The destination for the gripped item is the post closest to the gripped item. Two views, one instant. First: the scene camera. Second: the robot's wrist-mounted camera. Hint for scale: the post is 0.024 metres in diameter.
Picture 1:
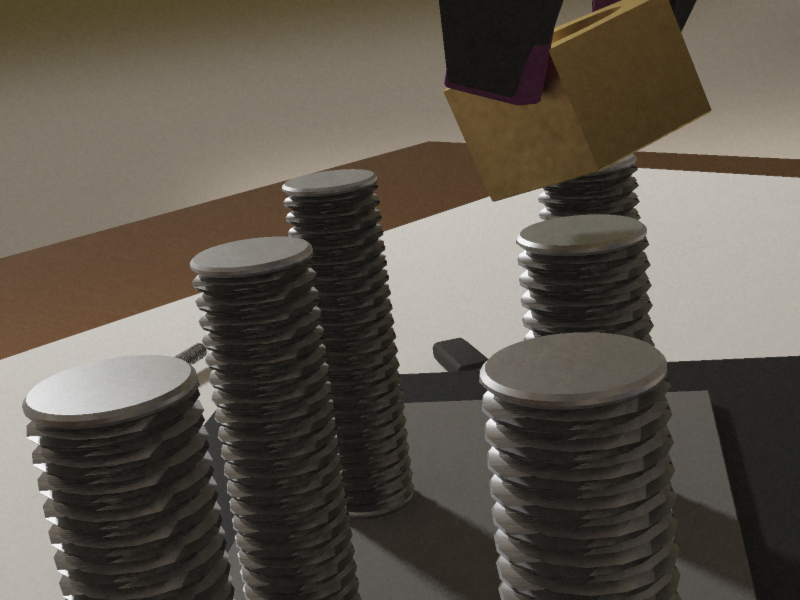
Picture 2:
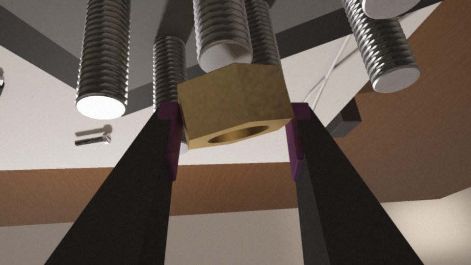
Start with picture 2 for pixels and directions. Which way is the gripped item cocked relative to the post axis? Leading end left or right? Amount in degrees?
7° left

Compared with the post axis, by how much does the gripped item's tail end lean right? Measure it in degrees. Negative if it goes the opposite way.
7

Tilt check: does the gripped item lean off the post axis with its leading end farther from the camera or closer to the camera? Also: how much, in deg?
17° closer

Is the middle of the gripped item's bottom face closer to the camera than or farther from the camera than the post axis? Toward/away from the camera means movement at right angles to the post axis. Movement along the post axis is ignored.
Closer

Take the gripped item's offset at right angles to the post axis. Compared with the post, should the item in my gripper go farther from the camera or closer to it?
It should go farther from the camera.

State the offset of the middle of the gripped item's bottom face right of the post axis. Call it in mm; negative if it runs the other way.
-1.0

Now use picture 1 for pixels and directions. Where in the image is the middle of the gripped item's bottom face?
[599, 146]

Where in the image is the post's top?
[580, 229]

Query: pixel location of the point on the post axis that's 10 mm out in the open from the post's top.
[577, 174]

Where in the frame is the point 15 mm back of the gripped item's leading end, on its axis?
[566, 66]

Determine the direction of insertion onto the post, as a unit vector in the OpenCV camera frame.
[0.11, 0.95, 0.28]

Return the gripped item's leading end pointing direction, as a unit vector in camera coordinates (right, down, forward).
[0.42, 0.88, 0.21]

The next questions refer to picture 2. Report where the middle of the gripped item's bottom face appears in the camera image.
[226, 84]

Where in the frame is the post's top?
[225, 60]

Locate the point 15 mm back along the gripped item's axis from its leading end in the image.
[235, 121]

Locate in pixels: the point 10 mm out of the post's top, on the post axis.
[228, 80]

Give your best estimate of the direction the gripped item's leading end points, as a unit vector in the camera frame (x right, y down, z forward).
[-0.23, -0.96, 0.16]

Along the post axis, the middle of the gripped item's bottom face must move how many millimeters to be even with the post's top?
14.7 mm

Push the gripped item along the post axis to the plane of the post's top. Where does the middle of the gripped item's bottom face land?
[222, 54]

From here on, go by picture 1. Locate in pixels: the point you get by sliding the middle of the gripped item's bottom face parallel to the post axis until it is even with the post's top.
[604, 228]

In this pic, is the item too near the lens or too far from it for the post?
Too near

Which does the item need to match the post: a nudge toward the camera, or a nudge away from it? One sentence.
It needs a nudge away from the camera.
